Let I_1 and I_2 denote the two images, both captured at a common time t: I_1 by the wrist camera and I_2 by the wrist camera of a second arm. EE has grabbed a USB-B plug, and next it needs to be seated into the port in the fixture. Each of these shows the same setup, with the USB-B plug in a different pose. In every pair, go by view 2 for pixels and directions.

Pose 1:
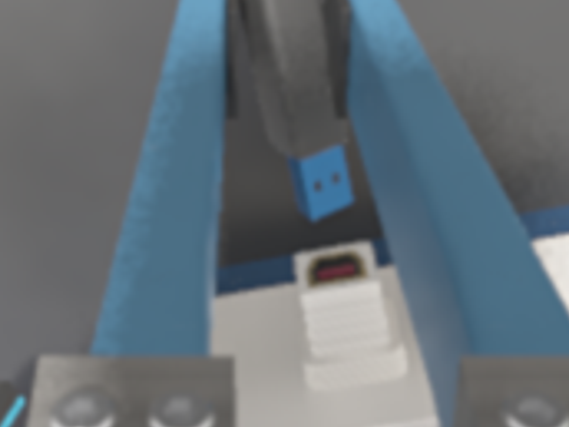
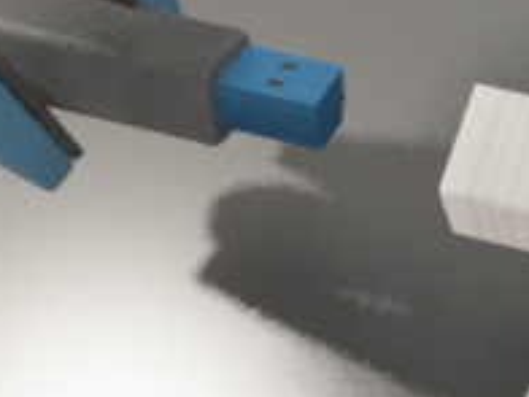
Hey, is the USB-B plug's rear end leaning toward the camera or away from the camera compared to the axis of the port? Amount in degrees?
0°
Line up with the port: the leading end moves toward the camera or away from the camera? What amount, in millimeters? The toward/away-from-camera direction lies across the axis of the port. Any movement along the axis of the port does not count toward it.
4.1 mm away

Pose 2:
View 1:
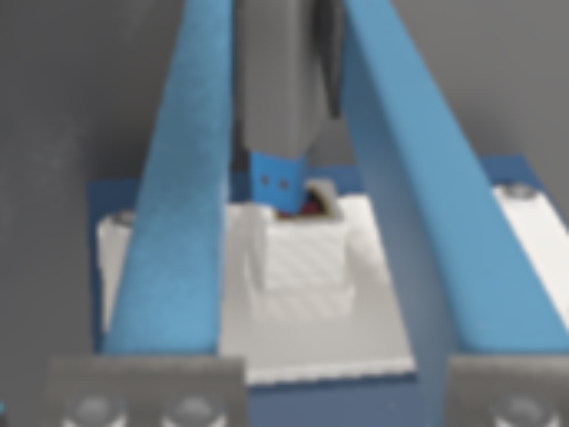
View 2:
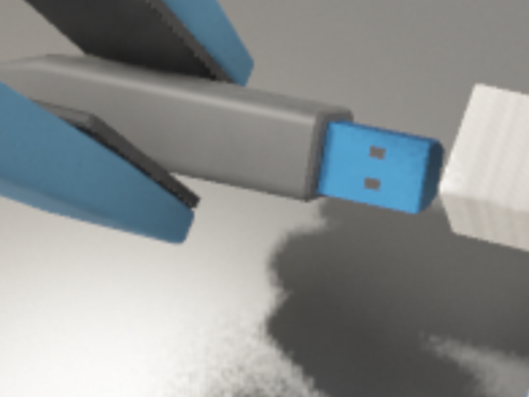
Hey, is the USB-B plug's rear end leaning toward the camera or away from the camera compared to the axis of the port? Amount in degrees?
0°
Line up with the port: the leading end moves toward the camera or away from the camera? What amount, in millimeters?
2.9 mm away

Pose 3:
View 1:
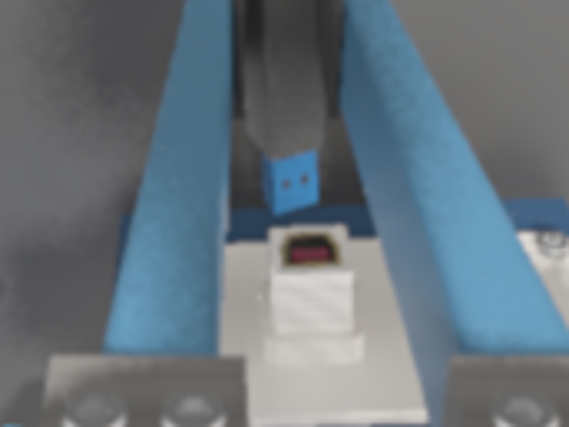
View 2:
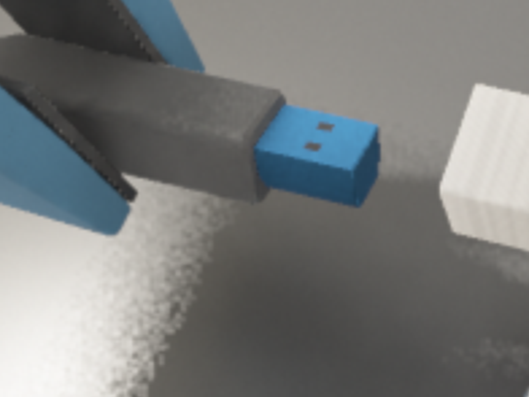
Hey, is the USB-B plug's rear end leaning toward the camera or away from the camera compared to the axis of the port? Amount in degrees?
0°
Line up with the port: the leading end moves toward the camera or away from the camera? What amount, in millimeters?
0.8 mm away

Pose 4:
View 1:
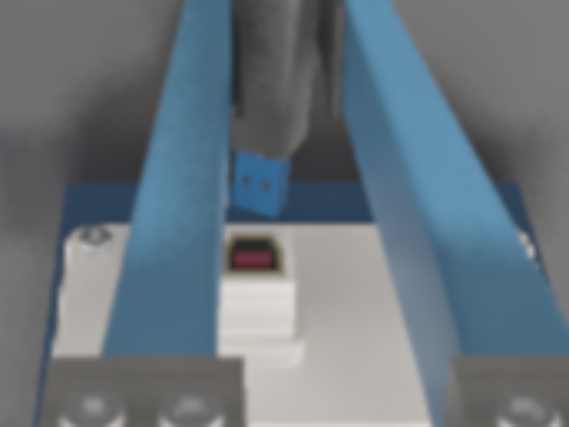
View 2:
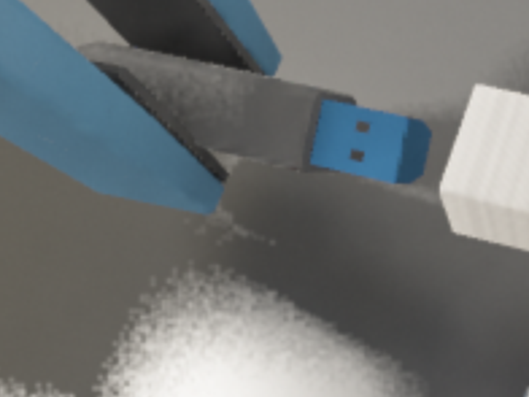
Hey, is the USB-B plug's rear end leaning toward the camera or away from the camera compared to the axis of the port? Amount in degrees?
10° away
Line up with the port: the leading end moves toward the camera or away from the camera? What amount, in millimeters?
5.4 mm toward
